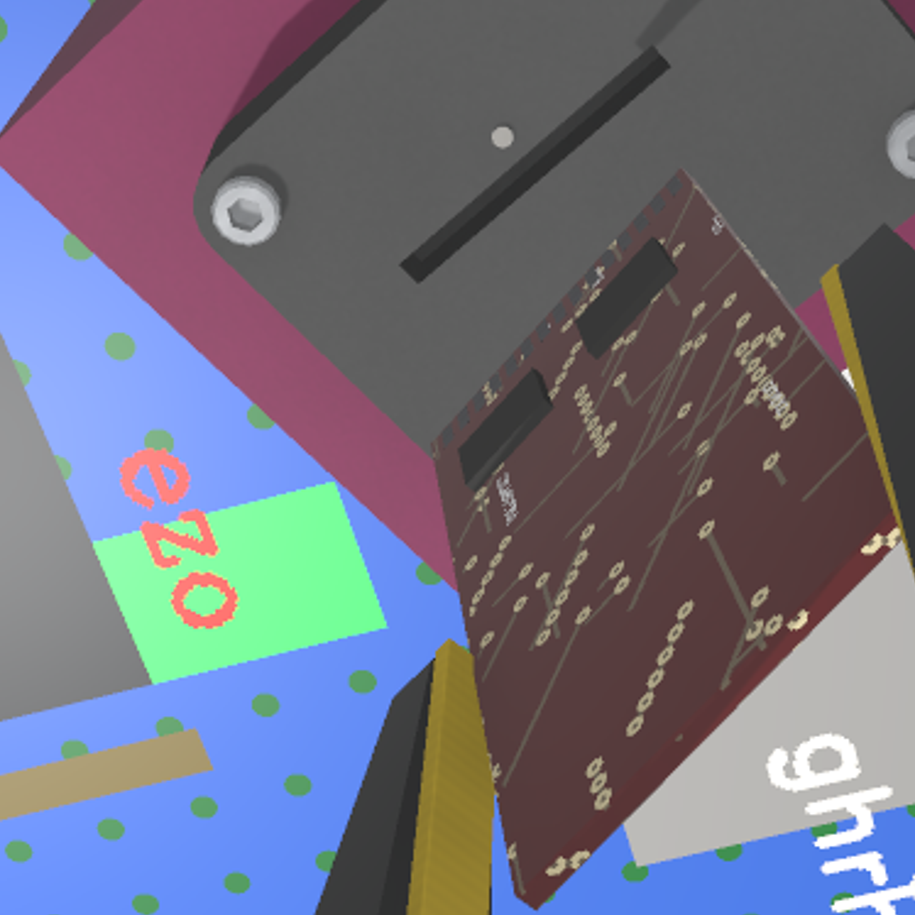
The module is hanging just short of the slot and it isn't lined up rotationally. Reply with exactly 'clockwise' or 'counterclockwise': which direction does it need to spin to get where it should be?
clockwise

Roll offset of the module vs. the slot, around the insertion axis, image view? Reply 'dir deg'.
ccw 6

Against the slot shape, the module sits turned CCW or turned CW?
CCW

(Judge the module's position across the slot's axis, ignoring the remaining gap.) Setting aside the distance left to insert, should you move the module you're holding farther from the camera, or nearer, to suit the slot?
Nearer

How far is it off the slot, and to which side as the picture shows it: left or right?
2.0 mm to the right

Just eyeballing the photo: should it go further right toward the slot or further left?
It should go further left.

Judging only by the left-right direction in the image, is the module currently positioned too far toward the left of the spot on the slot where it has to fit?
No

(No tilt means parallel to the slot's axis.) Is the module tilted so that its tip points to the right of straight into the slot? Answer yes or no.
no

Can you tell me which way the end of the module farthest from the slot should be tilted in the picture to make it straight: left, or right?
Left

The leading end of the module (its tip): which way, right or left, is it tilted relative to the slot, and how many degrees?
Left, 6°

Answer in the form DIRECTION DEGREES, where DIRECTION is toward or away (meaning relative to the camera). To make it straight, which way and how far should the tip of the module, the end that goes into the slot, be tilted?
toward 5
